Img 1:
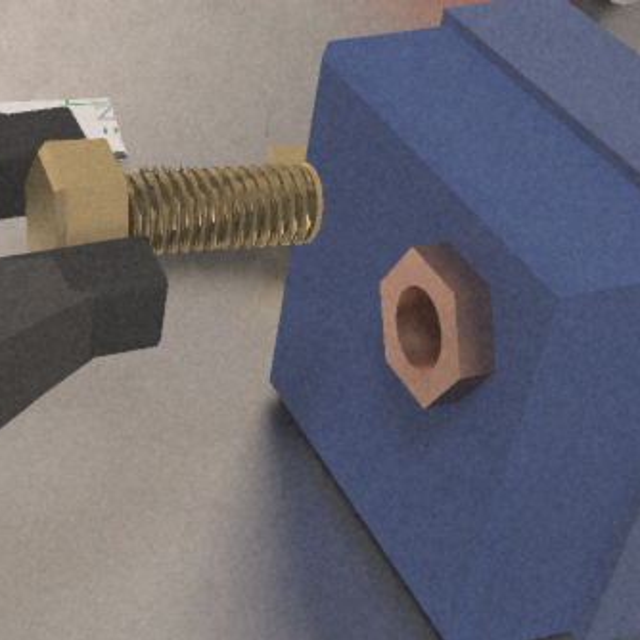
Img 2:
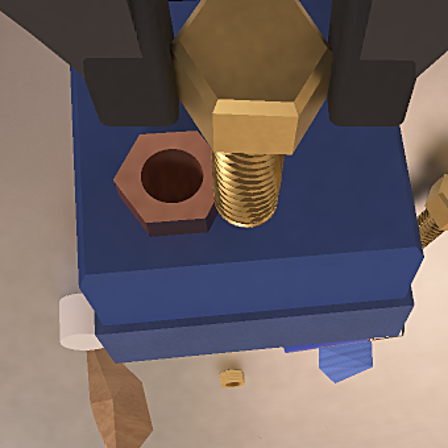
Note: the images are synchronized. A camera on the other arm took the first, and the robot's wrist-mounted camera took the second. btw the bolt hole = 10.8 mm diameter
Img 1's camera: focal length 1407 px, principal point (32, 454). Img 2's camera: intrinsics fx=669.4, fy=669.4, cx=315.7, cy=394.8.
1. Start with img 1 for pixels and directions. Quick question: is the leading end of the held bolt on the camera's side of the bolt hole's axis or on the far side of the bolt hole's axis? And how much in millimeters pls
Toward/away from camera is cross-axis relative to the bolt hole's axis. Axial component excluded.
1.5 mm to the far side

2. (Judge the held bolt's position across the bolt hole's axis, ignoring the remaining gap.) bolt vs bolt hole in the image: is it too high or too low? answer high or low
high

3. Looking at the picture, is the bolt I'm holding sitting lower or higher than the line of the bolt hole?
higher

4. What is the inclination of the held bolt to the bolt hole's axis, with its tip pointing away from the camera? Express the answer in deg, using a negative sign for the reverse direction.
0

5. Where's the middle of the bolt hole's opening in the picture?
(418, 328)

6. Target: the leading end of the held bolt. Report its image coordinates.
(307, 202)

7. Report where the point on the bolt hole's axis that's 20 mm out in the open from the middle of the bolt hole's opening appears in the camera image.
(268, 356)

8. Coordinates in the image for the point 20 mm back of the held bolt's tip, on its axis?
(149, 213)

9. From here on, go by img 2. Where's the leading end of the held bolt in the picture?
(245, 199)

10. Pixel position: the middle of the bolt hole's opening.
(172, 175)

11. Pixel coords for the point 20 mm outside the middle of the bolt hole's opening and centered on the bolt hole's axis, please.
(152, 95)

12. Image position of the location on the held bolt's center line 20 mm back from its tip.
(250, 120)

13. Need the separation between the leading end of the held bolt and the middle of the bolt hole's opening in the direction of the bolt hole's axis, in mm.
11.3

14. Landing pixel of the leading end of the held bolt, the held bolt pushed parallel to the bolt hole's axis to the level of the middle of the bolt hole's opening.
(248, 235)

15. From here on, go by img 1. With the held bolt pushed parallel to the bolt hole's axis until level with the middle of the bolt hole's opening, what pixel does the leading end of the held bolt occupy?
(391, 189)

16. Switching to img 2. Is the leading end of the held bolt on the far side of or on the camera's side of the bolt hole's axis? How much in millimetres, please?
13.3 mm to the camera's side

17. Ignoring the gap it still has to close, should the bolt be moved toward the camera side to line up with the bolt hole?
No
